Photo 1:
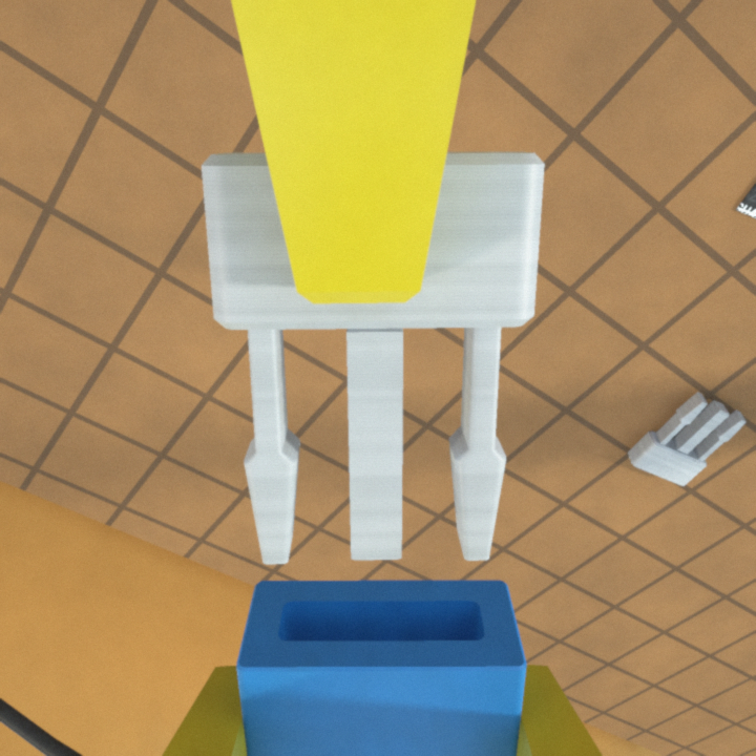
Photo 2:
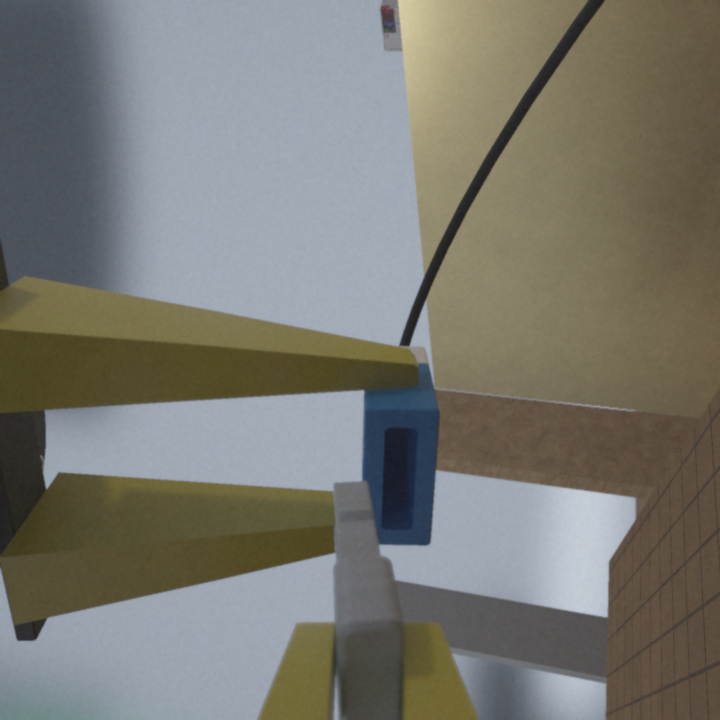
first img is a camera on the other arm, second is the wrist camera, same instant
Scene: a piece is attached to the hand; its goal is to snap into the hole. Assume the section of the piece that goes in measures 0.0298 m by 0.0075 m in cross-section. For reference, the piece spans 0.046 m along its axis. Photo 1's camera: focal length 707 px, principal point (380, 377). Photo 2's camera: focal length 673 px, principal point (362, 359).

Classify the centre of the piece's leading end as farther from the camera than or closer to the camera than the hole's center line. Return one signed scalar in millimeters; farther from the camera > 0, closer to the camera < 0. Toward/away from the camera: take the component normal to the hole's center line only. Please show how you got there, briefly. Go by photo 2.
Photo 2: tip at (351, 532), hole at (399, 480)
Photo 1: tip at (375, 544), hole at (381, 620)
Let g be the gap along the axis, d the offset away from photo 2's camera, and s the offset to the right in photo 2
s ≈ -11.8 mm
In photo 2 it looks 10.7 mm out along the axis: 0.53 g + 0.84 d + 0.05 s = 10.7
In photo 1 it looks 8.8 mm out along the axis: 0.73 g + 0.03 d + 0.68 s = 8.8
Solving: g = 23.1 mm, d = -1.1 mm
So: -1.1
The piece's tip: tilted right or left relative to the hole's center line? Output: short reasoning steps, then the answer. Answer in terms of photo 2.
Tip at (351, 532)
30 mm back along its center line: (363, 632)
If it were straight, that would be at (347, 633)
The difference has a component of 15.6 px right
At about 5.44 px/mm, that's 15.6 / 5.44 = 2.9 mm
Its tail end leans asin(2.9 / 30) = 6° that way, so its tip points left
So: Left
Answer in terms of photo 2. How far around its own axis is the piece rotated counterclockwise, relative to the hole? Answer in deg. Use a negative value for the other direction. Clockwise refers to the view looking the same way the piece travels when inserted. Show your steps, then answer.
Across its tip, its midline runs from (334, 533) to (367, 531)
Matched to the hole, that would run from (334, 533) to (367, 532)
So it's rolled about 1° counterclockwise
So: 1
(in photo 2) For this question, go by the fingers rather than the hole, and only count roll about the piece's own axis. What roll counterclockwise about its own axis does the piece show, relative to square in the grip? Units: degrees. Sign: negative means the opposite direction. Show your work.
Across its tip, its midline runs from (334, 533) to (367, 531)
Square in the fingers, that would run from (334, 533) to (367, 531)
So it's rolled about 0°
So: 0
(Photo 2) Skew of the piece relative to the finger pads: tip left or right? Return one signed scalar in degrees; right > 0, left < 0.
-6
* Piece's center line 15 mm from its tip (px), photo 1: (375, 432)
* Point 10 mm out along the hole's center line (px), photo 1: (381, 567)
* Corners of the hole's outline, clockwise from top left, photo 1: (283, 601), (478, 600), (486, 640), (276, 641)
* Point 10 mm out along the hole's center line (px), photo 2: (400, 502)
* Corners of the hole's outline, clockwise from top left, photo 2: (384, 427), (418, 428), (412, 530), (381, 529)
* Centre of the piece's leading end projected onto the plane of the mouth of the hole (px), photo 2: (353, 477)
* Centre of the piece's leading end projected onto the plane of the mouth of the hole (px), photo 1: (376, 683)
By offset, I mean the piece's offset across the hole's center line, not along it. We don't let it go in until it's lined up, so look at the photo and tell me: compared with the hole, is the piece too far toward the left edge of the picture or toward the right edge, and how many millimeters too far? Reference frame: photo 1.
Toward the left edge, 0.7 mm
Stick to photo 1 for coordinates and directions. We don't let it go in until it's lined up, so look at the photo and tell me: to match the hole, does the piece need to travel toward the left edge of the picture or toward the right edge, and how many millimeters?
Toward the right edge, 0.7 mm
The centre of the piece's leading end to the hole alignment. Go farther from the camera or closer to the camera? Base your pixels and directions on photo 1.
Farther
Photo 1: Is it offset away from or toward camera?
Toward
